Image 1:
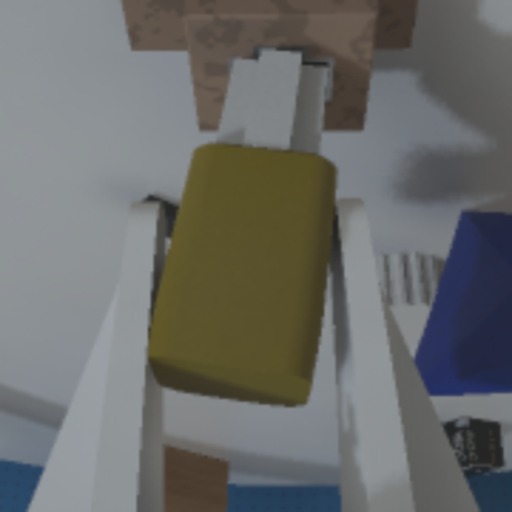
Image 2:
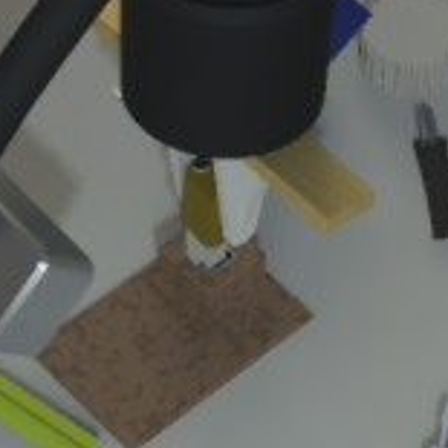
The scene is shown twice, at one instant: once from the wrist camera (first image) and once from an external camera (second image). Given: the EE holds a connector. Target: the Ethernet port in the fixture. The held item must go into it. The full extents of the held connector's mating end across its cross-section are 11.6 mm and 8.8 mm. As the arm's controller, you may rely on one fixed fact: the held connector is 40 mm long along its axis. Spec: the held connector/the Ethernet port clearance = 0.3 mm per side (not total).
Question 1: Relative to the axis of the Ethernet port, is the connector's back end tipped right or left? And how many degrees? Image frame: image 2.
right, 5 degrees
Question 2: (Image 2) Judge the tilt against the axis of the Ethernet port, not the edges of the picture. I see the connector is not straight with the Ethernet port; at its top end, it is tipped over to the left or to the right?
It is tipped to the right.
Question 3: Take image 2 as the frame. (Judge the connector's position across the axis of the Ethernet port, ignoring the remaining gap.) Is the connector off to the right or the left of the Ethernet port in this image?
The left
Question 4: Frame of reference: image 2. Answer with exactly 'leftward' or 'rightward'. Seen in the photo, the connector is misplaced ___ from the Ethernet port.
leftward
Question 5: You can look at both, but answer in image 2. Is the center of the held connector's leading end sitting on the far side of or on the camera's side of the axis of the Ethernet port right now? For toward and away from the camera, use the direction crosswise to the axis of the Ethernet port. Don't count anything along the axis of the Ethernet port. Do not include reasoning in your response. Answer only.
camera's side
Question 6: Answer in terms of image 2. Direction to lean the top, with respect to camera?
Away from the camera.
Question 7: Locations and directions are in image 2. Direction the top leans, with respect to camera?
Toward the camera.
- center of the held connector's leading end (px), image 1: x=280, y=78
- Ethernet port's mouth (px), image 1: x=281, y=80
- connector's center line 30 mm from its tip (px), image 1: x=244, y=296
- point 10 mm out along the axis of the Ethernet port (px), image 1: x=281, y=140
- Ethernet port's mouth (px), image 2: x=212, y=250
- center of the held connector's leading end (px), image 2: x=204, y=250
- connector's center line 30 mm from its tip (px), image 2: x=212, y=196
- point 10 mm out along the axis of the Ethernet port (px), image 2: x=211, y=230
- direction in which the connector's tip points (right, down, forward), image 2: [-0.08, 0.41, 0.91]
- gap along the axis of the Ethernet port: 2 mm
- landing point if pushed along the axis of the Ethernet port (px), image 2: x=204, y=255
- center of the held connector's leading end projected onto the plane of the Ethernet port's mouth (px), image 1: x=280, y=65
